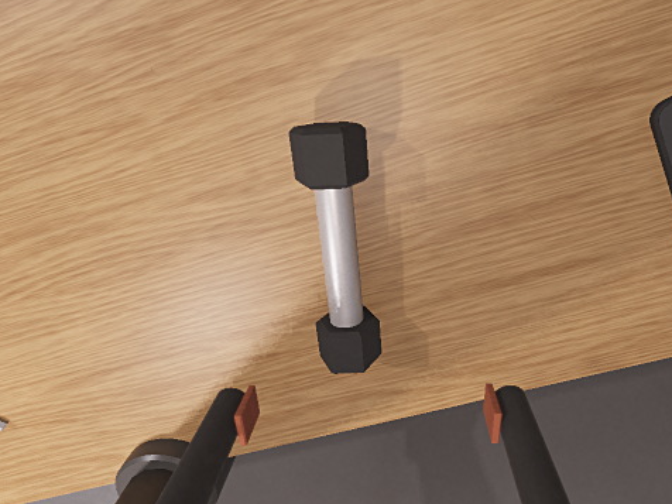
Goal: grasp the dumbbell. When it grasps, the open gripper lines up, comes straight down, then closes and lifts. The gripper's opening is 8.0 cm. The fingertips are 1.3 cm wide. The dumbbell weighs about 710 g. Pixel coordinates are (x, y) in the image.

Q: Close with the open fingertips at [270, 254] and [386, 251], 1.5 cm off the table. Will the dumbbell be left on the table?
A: No.
